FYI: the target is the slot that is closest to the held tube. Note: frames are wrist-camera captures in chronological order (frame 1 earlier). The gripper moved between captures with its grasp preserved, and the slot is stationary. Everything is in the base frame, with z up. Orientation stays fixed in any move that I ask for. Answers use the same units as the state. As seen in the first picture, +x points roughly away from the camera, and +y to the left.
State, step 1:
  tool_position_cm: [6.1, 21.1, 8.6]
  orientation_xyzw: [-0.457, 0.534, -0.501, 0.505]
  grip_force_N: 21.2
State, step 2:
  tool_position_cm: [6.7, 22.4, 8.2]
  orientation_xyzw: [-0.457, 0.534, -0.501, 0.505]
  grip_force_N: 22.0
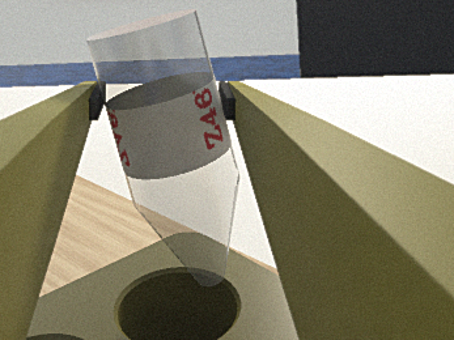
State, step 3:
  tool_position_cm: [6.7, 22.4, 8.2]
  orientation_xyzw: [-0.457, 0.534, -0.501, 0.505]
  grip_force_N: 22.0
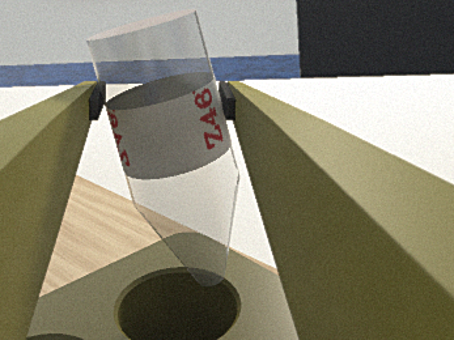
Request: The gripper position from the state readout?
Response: [6.7, 22.4, 8.2]

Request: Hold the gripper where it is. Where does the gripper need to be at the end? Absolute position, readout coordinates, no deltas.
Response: [6.7, 22.4, 8.2]
